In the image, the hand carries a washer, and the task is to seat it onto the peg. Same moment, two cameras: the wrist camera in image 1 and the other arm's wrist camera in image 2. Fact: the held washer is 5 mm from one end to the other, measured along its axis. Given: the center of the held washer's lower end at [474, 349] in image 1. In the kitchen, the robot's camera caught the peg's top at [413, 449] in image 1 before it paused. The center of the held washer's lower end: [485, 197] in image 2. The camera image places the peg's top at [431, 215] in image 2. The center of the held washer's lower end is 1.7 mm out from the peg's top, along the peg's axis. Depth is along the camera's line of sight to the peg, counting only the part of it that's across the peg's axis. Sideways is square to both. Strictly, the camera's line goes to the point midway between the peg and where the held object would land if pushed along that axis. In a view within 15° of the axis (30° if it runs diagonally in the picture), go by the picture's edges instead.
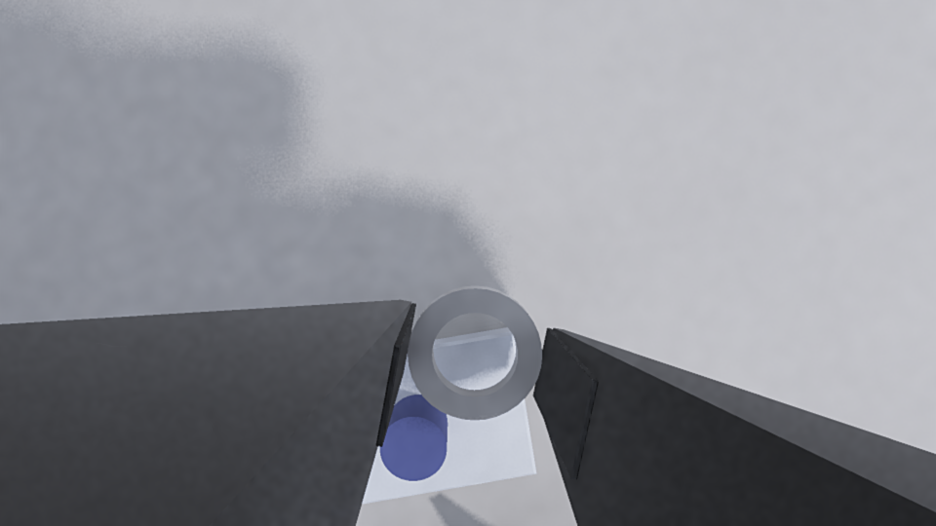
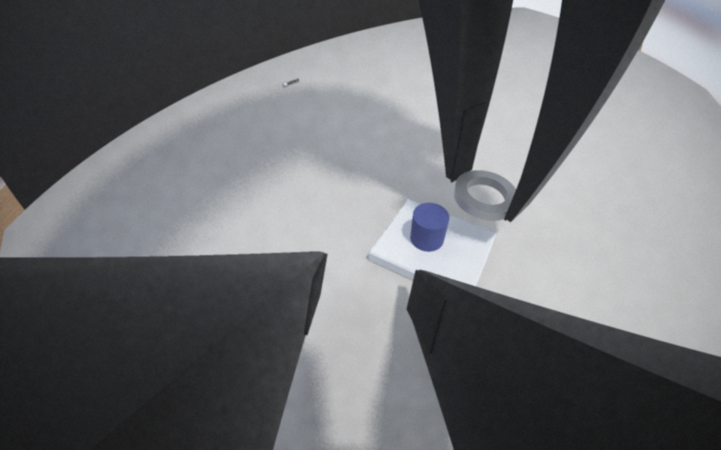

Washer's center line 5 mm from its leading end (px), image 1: [474, 354]
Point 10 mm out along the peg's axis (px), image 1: [410, 467]
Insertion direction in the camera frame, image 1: [-0.03, -0.09, 1.00]
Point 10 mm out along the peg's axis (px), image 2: [433, 200]
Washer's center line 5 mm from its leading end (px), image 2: [487, 190]
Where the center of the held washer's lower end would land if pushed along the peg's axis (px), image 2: [484, 200]
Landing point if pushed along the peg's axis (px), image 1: [474, 348]
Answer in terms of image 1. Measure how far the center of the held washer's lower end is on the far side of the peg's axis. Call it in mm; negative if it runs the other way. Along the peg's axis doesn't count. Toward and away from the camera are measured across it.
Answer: -27.8
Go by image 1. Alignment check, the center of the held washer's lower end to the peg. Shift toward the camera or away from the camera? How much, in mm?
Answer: Away, 27.8 mm
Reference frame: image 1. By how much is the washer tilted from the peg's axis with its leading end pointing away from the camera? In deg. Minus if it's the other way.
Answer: 0
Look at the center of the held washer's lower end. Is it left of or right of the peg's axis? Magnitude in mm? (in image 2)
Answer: Right, 23.7 mm
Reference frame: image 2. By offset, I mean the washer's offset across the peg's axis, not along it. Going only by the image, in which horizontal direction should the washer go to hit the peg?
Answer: Leftward
